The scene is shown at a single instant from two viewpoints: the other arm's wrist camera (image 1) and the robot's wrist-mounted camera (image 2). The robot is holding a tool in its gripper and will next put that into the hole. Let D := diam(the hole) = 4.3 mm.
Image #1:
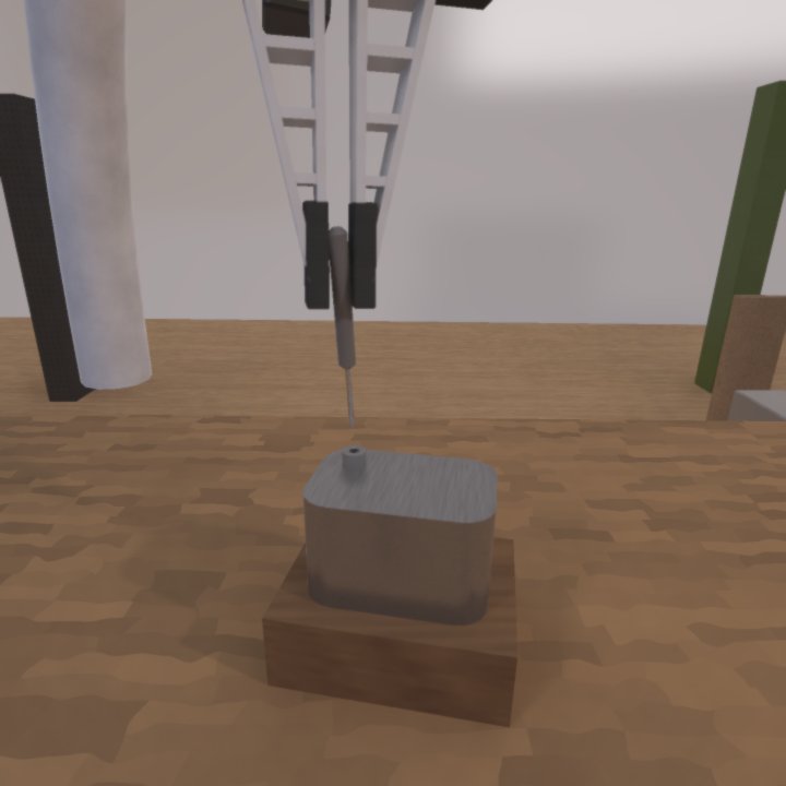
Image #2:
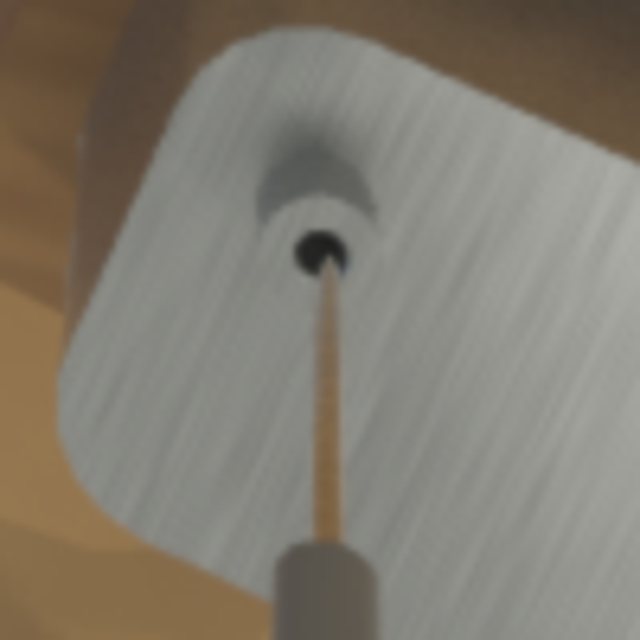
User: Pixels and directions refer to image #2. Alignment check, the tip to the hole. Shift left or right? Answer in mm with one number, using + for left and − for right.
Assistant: 0.6
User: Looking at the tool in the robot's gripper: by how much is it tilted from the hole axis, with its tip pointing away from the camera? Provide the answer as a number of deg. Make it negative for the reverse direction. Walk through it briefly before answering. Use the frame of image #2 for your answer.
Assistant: Tip at (329, 256)
30 mm back along its center line: (326, 588)
If it were straight, that would be at (363, 524)
The difference has a component of 68.8 px farther from the camera
At about 15.49 px/mm, that's 68.8 / 15.49 = 4.4 mm
Its rear end leans asin(4.4 / 30) = 8° that way, so its tip points closer to the camera
=> -8
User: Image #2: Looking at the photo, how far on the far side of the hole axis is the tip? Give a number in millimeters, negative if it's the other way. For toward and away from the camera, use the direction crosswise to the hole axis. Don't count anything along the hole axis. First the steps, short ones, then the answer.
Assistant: Image #2: tip at (329, 256), hole at (321, 256)
Image #1: tip at (352, 428), hole at (354, 450)
Let g be the gap along the axis, d the offset away from image #2's camera, and s the offset to the right in image #2
s ≈ 0.6 mm
In image #2 it looks 0.0 mm out along the axis: 0.5 g + 0.87 d = 0.0
In image #1 it looks 9.0 mm out along the axis: 0.9 g - 0.42 d + 0.11 s = 9.0
Solving: g = 7.8 mm, d = -4.5 mm
=> -4.5
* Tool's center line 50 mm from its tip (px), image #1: (343, 313)
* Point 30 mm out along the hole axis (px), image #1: (352, 380)
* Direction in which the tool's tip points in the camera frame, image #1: [0.03, 0.87, 0.50]
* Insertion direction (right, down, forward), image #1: [-0.01, 0.94, 0.34]
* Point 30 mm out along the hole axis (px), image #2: (351, 508)
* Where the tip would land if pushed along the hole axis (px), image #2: (322, 201)
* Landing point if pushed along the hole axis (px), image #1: (352, 445)
